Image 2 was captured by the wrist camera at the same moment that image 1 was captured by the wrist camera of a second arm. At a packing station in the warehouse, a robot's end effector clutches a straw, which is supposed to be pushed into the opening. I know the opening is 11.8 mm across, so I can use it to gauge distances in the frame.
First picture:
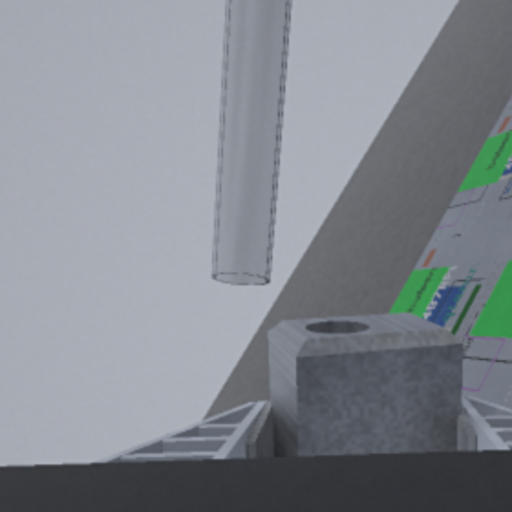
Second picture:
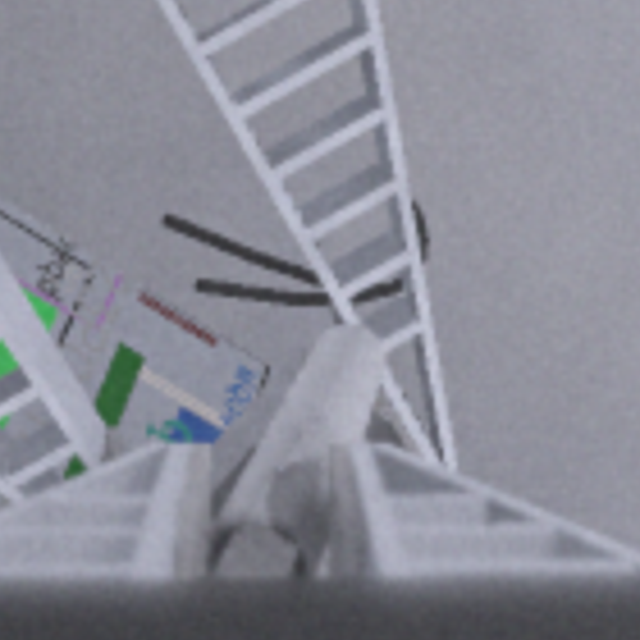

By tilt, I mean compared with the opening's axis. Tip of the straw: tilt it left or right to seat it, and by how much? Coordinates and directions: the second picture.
Left by 8°

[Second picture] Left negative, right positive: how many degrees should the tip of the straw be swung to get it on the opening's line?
-8°

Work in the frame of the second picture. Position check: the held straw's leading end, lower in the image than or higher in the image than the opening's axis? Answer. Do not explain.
Higher
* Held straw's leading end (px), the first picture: (241, 278)
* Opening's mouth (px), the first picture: (337, 327)
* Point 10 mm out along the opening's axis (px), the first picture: (337, 272)
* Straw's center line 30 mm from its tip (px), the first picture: (254, 71)
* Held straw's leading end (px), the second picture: (349, 359)
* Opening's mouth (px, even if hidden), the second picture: (311, 503)
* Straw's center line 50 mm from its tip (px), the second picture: (302, 466)
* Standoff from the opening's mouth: 11 mm
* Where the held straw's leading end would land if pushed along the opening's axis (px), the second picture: (345, 342)
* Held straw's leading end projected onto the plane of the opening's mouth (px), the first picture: (244, 347)
